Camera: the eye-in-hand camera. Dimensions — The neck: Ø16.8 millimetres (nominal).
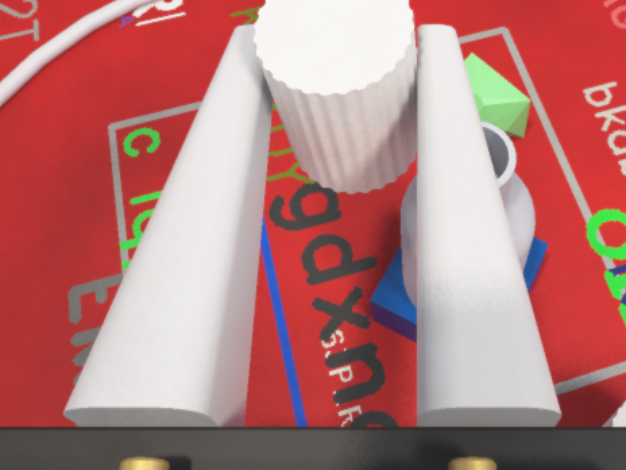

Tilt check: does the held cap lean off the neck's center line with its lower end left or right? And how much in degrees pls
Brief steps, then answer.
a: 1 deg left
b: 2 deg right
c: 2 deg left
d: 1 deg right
Lower end at x=357, y=133
30 mm back along its center line: x=335, y=33
If it were straight, that would be at x=344, y=30
The difference has a component of 9.0 px left
At about 6.98 px/mm, that's 9.0 / 6.98 = 1.3 mm
Its tail end leans asin(1.3 / 30) = 2° that way, so its lower end points right
Final answer: b
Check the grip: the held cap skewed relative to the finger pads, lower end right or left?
Right
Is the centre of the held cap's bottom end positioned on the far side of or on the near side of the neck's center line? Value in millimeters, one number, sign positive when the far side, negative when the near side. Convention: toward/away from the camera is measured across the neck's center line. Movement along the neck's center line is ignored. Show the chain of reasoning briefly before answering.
Lower end at x=357, y=133, neck at x=475, y=155
Gap along the axis ≈ 24.4 mm
Pushed straight on, it lands at x=364, y=193
Its miss has a component of 39.5 px to the near side
Scale that way ≈ 4.52 px/mm
Offset = 39.5 / 4.52 = 8.7 mm
Final answer: -8.7
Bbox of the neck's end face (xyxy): [434, 119, 516, 192]
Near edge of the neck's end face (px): x=476, y=192
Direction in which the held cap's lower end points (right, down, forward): [0.04, 0.56, 0.83]
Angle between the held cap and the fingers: 89 deg
